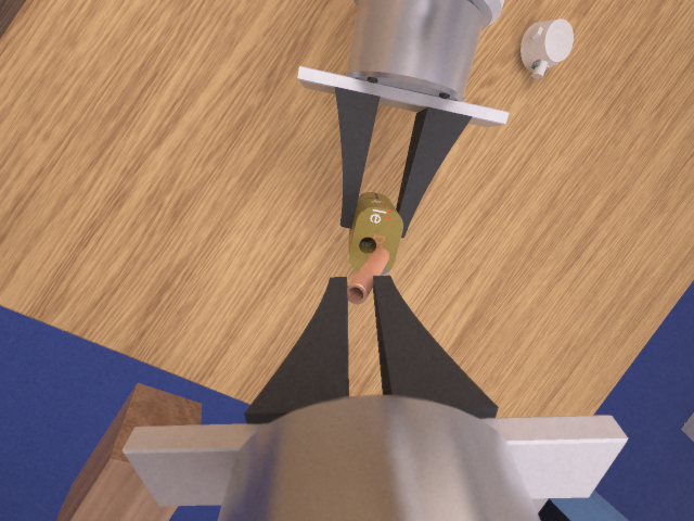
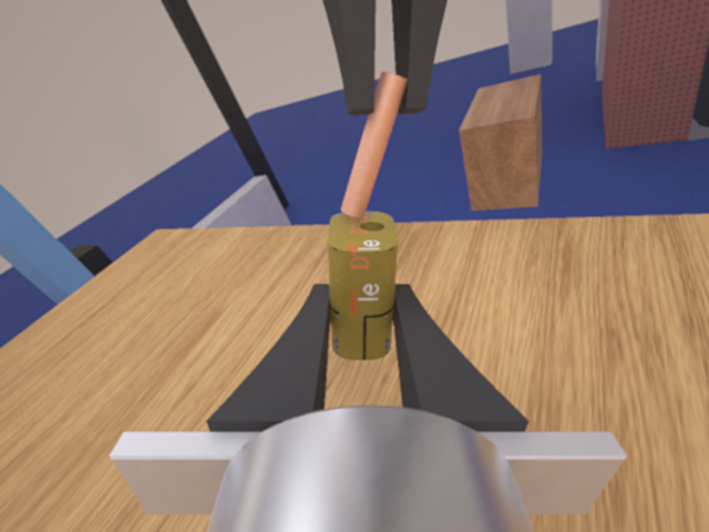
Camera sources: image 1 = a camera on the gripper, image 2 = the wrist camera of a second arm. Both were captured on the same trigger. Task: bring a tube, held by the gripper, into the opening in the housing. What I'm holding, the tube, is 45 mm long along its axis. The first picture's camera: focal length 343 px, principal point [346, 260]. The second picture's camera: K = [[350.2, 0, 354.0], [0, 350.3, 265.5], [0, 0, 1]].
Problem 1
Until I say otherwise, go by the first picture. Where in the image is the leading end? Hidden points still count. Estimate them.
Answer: [381, 255]
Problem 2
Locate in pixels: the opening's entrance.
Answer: [367, 245]
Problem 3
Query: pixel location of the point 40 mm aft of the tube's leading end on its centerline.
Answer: [359, 288]
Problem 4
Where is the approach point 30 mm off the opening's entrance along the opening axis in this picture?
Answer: [371, 267]
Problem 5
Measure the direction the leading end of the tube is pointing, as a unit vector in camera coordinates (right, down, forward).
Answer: [0.30, -0.33, 0.90]
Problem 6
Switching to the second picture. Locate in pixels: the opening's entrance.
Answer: [372, 226]
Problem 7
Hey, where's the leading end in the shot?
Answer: [352, 212]
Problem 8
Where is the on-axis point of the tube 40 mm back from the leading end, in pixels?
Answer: [388, 94]
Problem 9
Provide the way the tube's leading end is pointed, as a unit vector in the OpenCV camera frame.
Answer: [-0.29, 0.86, 0.42]
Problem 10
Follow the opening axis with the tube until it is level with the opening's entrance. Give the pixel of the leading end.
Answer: [352, 223]
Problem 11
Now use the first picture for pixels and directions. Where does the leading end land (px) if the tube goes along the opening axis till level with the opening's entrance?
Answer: [380, 253]
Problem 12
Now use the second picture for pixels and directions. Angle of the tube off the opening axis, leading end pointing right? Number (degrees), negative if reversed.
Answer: -17
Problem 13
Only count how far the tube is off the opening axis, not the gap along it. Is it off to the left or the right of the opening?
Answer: left
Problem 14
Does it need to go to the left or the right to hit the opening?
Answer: right
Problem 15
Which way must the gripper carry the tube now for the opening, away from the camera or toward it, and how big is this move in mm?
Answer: Toward the camera, 2.6 mm.
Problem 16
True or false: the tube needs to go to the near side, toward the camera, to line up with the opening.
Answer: True
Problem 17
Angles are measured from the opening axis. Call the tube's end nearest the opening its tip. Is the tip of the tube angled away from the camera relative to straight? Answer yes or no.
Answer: no
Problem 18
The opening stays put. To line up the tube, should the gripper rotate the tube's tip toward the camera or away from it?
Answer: Rotate the tip 4° away from the camera.
